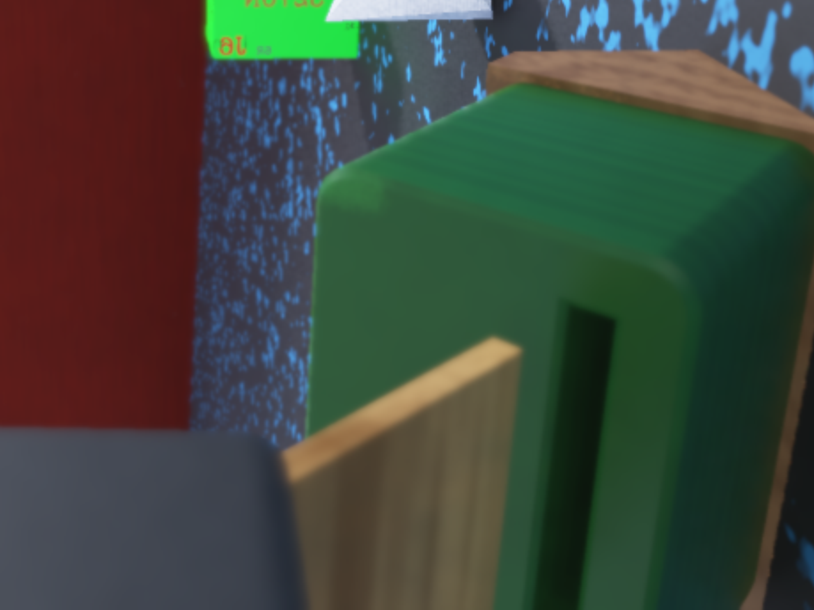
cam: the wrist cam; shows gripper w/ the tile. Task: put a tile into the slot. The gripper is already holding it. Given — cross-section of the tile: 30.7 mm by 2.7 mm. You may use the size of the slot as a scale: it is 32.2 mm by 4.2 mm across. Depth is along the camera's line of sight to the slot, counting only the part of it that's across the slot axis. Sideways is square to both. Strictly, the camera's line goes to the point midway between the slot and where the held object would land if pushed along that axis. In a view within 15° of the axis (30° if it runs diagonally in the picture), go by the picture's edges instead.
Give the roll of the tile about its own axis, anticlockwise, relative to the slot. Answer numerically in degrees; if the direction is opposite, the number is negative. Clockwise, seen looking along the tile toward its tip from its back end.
1

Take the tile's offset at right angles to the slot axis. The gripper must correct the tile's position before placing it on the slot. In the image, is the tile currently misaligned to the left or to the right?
To the left

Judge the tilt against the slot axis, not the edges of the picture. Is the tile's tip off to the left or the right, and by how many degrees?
The right, 6°

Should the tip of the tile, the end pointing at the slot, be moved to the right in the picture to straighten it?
No
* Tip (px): (490,506)
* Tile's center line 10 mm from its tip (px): (420,556)
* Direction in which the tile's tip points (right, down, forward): [0.73, -0.18, 0.67]

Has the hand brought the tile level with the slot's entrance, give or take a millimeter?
No
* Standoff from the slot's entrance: 8.2 mm
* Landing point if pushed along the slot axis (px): (533,463)
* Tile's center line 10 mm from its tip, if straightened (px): (431,565)
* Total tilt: 6°
